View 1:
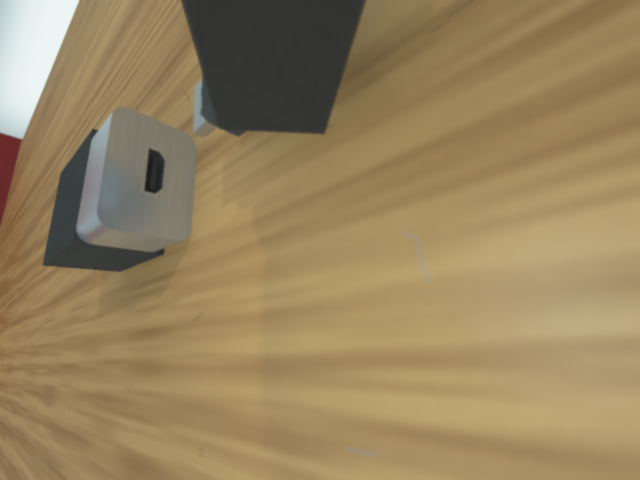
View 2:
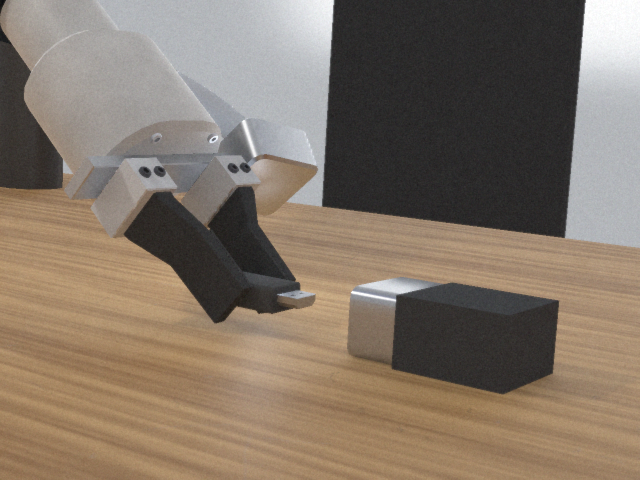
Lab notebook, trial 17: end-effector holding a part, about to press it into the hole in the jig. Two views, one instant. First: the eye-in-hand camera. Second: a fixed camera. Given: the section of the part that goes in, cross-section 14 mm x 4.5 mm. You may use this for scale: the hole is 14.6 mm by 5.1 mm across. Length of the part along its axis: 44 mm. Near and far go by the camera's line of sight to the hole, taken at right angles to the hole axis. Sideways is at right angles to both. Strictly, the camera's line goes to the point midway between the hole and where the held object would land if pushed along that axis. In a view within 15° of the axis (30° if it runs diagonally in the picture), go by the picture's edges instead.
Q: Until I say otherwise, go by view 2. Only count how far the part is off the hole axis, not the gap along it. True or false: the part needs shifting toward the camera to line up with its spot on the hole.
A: False
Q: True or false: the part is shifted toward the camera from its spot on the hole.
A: True
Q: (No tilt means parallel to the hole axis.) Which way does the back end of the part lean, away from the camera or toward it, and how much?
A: Toward the camera, 3.8 degrees.
